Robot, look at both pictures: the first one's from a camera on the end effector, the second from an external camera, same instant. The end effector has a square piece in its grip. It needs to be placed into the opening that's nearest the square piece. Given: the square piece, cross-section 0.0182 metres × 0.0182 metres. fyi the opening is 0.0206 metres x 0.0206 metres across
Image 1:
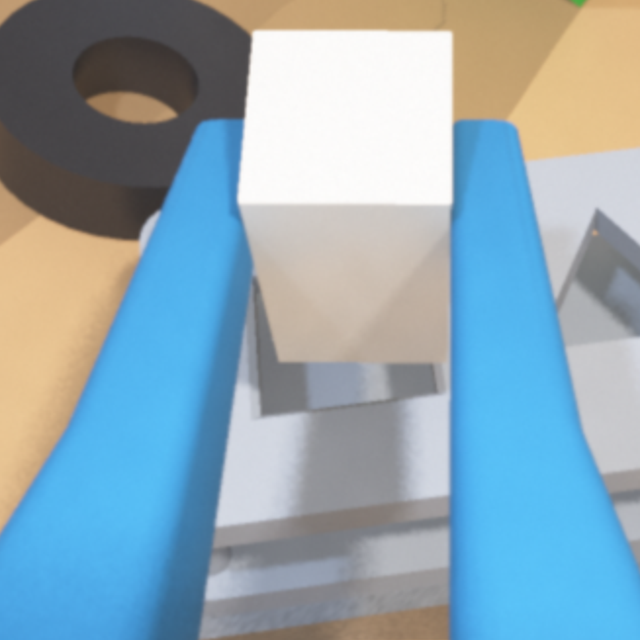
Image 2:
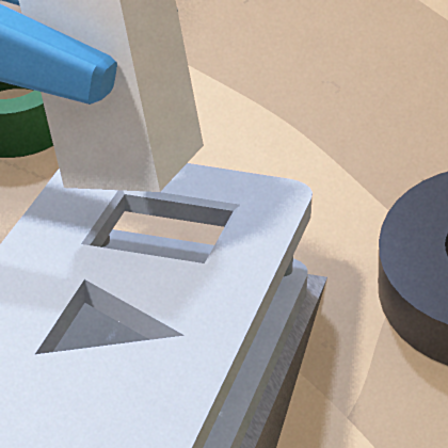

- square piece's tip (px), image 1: [366, 286]
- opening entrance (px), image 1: [340, 327]
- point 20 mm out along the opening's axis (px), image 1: [325, 220]
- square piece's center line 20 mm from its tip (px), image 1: [357, 197]
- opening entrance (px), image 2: [162, 223]
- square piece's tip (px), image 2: [134, 166]
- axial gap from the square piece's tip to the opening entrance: 13 mm
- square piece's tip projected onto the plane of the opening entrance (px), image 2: [134, 229]
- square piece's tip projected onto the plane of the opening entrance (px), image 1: [373, 351]
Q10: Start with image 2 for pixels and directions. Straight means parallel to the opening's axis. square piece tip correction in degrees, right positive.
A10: -11
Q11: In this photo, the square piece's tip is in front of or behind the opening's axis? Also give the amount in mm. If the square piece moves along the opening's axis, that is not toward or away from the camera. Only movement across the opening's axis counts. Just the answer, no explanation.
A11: 2 mm in front
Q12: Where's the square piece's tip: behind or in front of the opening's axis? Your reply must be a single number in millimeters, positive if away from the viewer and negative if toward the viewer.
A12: -2
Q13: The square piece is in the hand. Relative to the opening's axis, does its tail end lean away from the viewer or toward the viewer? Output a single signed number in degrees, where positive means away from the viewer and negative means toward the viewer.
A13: +3
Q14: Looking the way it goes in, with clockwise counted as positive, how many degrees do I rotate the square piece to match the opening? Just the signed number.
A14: -8
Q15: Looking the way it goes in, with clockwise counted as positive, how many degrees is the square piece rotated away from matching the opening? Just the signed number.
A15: +8
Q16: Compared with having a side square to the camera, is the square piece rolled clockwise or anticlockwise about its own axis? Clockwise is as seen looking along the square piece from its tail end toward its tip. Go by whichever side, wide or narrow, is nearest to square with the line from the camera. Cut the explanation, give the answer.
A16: clockwise
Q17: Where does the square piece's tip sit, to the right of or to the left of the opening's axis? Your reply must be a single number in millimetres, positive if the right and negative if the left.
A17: -5
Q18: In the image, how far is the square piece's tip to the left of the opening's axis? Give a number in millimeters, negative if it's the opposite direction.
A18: +5
